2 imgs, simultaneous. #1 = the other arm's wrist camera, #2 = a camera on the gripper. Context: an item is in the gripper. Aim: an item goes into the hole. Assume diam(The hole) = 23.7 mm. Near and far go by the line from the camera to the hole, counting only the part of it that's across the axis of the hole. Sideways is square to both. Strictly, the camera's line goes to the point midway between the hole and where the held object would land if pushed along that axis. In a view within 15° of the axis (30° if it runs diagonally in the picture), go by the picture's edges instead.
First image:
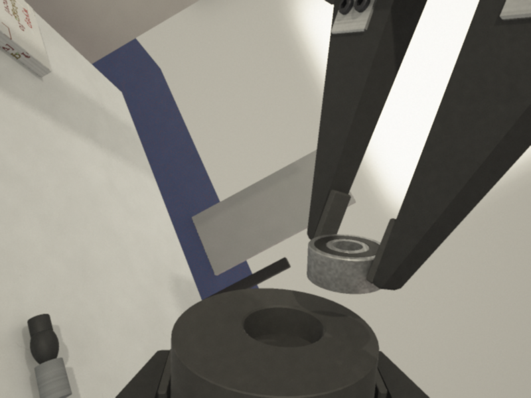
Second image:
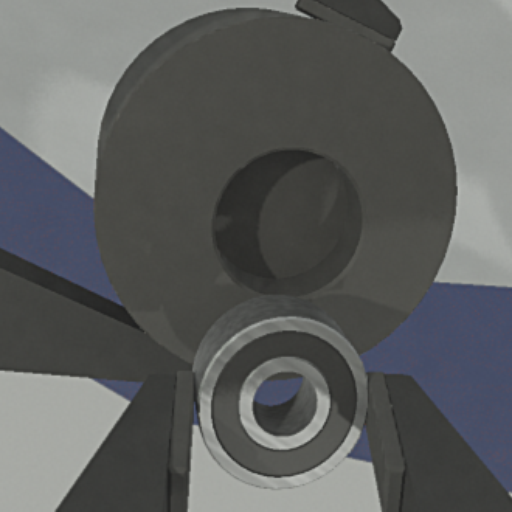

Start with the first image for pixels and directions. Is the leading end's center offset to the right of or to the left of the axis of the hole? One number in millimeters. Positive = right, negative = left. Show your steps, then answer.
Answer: Leading end at (345, 276), hole at (283, 324)
Gap along the axis ≈ 13.9 mm
Pushed straight in, it lands at (341, 319)
Its miss has a component of 57.6 px right
Scale that way ≈ 3.39 px/mm
Offset = 57.6 / 3.39 = 17.0 mm
=> 17.0

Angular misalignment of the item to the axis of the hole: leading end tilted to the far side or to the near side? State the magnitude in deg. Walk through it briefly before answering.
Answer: If it were straight, the item would be seen about 69° from end-on
It's seen about 67° from end-on
Its rear end leans 69 - 67 = 2° to the near side, so its leading end points to the far side
=> far side, 2°

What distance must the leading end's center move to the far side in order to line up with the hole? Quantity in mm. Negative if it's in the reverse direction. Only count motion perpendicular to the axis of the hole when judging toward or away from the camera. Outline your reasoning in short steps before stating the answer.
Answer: The first image: leading end at (345, 276), hole at (283, 324)
The second image: leading end at (273, 375), hole at (290, 225)
Let g be the gap along the axis, d the offset away from the first image's camera, and s the offset to the right in the first image
s ≈ 17.0 mm
In the first image it looks 14.8 mm out along the axis: 0.88 g + 0.47 d - 0.04 s = 14.8
In the second image it looks 15.4 mm out along the axis: 0.33 g + 0.9 d + 0.27 s = 15.4
Solving: g = 13.9 mm, d = 6.9 mm
=> -6.9
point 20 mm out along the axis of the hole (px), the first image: (287, 258)
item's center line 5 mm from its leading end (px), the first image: (346, 261)
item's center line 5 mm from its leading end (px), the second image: (279, 389)
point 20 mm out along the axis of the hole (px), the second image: (319, 265)
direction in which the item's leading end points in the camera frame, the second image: [-0.17, -0.04, 0.98]
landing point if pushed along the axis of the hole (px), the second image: (257, 336)
